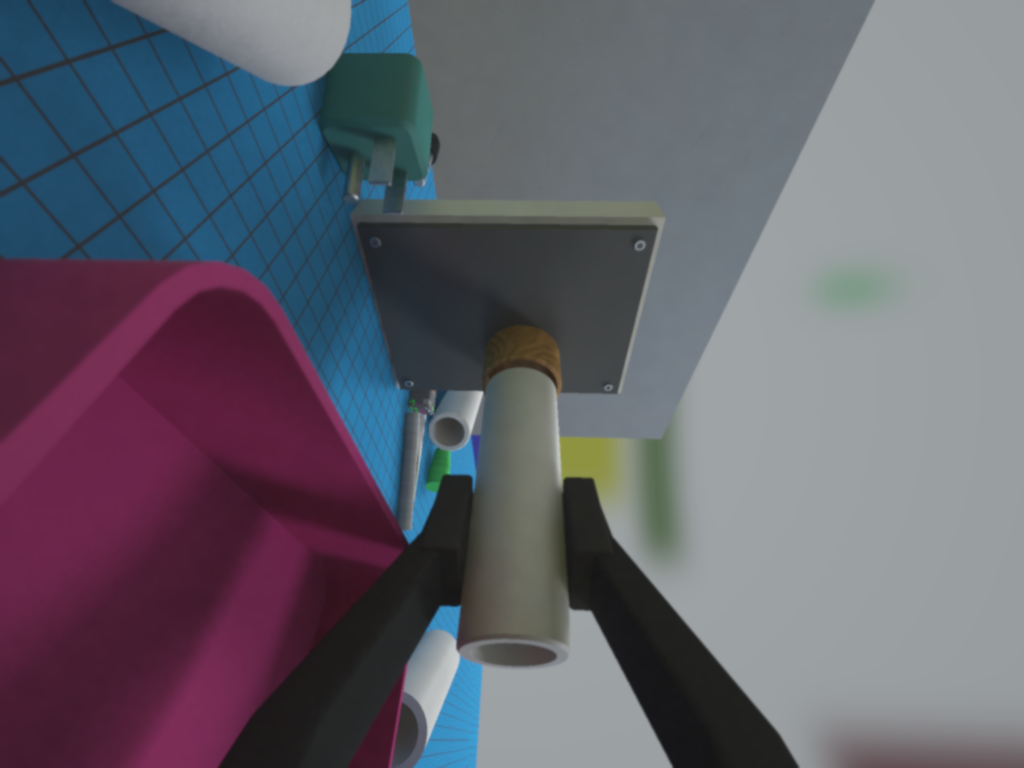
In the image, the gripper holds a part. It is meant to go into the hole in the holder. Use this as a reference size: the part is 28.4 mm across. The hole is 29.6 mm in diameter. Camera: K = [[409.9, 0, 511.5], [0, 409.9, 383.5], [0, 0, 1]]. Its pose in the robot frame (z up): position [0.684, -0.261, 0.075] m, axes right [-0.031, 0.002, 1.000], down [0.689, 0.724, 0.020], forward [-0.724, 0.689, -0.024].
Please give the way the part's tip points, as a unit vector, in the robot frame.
[-1.00, 0.00, 0.00]
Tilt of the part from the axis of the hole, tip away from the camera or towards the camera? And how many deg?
0.0°
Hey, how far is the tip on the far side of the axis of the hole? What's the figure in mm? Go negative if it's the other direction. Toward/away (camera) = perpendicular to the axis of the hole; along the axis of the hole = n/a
0
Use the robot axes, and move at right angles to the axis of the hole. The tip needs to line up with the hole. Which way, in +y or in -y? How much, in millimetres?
0 mm
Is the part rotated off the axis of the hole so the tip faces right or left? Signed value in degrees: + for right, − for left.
0.3
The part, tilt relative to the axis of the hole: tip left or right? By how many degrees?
right, 0.3°
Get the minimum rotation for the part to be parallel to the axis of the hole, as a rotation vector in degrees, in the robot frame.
[0, 0, 0]
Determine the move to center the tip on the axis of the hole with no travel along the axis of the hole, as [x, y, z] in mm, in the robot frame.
[0.0, 0.2, 0.1]
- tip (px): [520, 393]
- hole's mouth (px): [521, 387]
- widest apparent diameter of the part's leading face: 70 px
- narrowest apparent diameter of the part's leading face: 50 px
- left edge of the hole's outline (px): [485, 386]
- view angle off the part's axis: 45.0°
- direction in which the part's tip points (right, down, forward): [0.04, -0.69, 0.72]
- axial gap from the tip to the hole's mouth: 4 mm
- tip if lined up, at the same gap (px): [521, 394]
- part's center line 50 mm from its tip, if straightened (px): [518, 506]
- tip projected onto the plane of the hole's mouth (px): [520, 386]
